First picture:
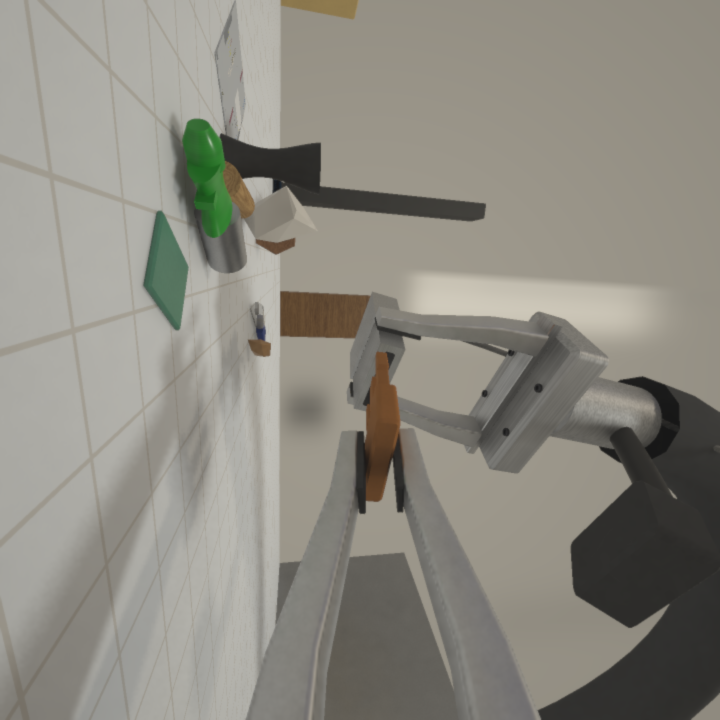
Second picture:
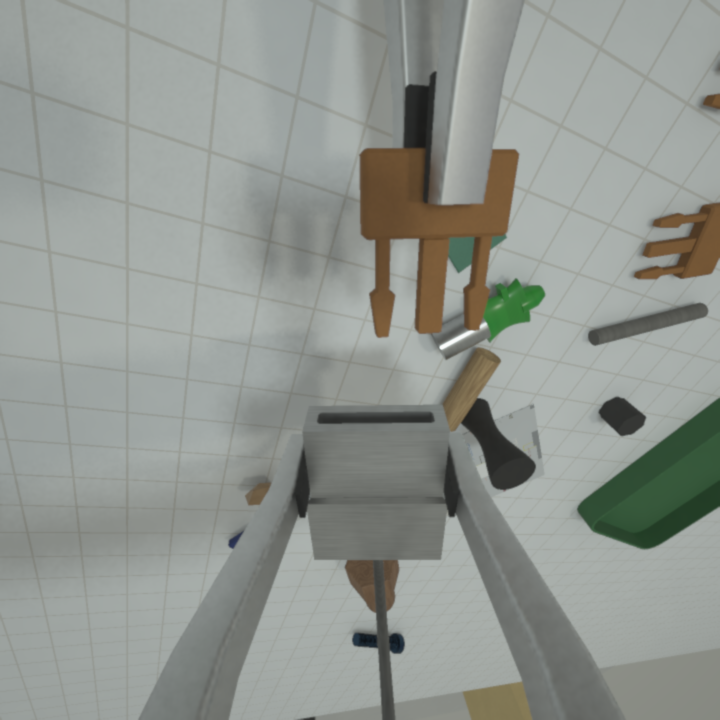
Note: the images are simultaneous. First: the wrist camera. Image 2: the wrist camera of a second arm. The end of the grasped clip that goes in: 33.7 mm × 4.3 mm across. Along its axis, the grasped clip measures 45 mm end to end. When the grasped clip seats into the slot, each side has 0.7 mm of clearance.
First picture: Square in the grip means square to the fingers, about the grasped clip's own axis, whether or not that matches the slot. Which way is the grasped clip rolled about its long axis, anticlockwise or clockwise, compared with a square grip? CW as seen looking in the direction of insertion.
Clockwise
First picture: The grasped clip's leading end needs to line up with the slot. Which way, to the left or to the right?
Right
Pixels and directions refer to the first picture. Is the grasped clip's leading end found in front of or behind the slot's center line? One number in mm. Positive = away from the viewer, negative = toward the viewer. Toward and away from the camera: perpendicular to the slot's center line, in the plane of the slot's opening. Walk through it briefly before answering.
The first picture: leading end at [375, 382], slot at [378, 380]
The second picture: leading end at [427, 331], slot at [375, 417]
Let g be the gap along the axis, d the offset away from the first picture's camera, and s the offset to the right in the first picture
s ≈ -1.1 mm
In the first picture it looks 0.8 mm out along the axis: 0.6 g + 0.8 d = 0.8
In the second picture it looks 24.3 mm out along the axis: 0.8 g - 0.25 d - 0.55 s = 24.3
Solving: g = 24.2 mm, d = -17.2 mm
=> -17.2
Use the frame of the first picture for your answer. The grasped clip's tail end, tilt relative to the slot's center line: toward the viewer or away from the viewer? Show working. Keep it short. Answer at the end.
If it were straight, the grasped clip would be seen about 37° from end-on
It's seen about 35° from end-on
Its tail end leans 37 - 35 = 2° toward the viewer, so its leading end points away from the viewer
=> Toward
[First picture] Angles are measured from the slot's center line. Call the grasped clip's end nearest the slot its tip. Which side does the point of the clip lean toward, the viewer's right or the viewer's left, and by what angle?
The viewer's right, 2°
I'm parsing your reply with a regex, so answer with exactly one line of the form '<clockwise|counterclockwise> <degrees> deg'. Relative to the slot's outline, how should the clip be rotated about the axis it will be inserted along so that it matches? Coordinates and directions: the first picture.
clockwise 11 deg
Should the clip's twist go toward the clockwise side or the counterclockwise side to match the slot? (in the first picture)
clockwise
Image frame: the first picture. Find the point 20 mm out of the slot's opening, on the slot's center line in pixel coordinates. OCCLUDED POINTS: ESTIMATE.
[381, 406]
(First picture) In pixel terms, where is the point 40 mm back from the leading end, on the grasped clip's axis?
[379, 453]
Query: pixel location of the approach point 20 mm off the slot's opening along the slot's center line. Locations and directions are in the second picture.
[374, 358]
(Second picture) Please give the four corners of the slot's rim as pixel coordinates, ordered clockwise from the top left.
[318, 412], [432, 411], [435, 422], [316, 424]
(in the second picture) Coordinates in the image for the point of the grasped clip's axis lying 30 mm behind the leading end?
[435, 219]
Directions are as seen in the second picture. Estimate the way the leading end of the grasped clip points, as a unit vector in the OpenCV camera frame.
[0.01, 0.90, 0.44]
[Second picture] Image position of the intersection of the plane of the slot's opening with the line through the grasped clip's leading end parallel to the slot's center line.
[423, 401]
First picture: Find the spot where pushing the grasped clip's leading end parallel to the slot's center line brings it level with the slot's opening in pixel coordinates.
[372, 352]
